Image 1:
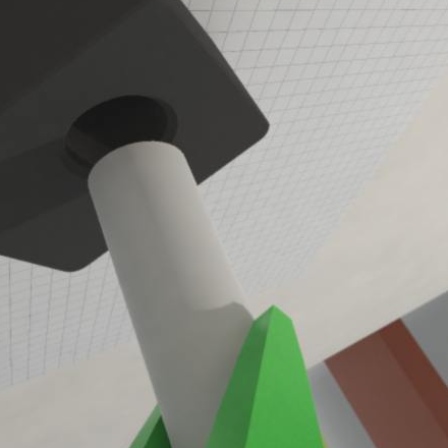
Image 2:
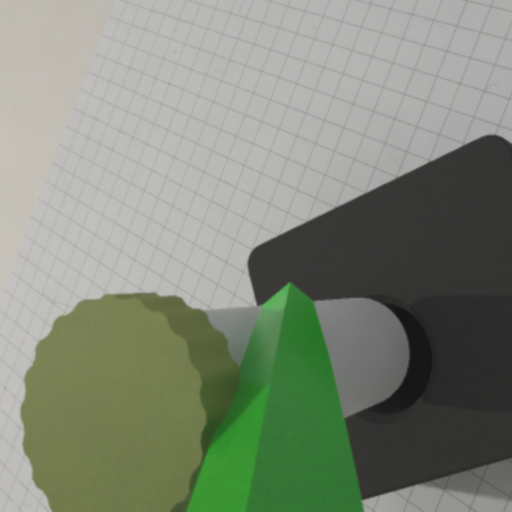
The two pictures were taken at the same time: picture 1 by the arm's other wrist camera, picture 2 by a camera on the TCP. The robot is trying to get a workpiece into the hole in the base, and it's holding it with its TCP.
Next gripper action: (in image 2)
Swing the workpiece's back end 3.7 degrees up in the image and 5.6 degrees farther from the camera, pivoting on its tip. Move the workpiece 2 mm down in the image. Then slide it straight in.

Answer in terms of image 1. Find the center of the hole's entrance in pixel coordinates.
(121, 139)

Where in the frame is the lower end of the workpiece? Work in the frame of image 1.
(137, 171)

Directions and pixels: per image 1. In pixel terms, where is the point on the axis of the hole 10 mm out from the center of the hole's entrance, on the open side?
(137, 168)

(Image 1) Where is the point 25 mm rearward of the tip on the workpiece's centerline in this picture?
(167, 251)

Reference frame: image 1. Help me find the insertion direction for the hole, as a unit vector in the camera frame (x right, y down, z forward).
[-0.52, -0.77, 0.37]

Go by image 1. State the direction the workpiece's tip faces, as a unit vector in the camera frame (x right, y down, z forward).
[-0.43, -0.79, 0.44]

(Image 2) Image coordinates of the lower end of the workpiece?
(361, 350)

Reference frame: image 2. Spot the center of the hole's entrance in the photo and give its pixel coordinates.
(379, 358)

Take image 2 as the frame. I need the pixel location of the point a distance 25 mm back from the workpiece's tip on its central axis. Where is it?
(313, 362)

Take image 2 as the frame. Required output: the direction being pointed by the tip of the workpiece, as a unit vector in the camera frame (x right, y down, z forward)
[0.40, 0.13, 0.90]

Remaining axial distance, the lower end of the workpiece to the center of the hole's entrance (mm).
10 mm

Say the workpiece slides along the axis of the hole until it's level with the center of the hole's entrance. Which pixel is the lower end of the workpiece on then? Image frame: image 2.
(380, 349)

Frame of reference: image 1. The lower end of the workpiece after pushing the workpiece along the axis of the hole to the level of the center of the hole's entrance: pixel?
(123, 144)

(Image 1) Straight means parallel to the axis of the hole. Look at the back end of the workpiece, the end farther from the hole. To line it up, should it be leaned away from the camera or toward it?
Away

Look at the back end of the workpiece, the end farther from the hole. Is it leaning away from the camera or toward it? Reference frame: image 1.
Toward it
